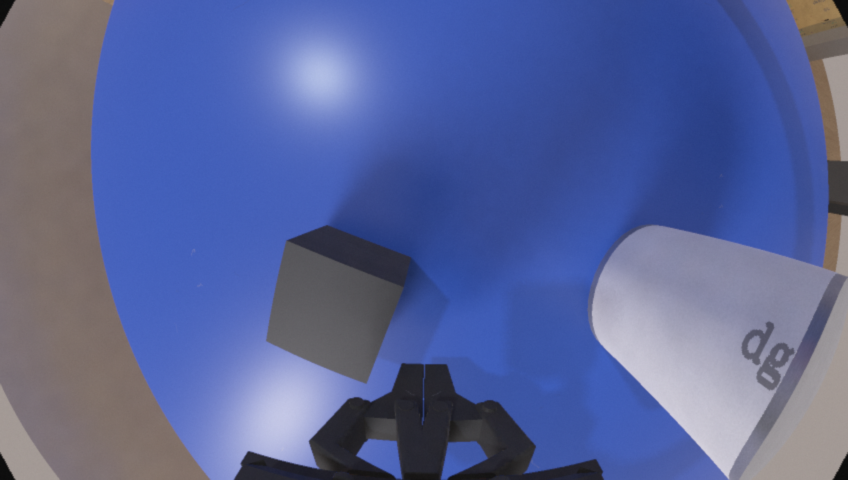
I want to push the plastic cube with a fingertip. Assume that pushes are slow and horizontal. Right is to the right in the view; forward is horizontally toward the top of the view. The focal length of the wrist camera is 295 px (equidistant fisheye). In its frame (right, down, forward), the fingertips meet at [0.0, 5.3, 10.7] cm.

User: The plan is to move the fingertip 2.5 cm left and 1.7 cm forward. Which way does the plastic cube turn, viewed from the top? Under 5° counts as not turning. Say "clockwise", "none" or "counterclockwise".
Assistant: clockwise
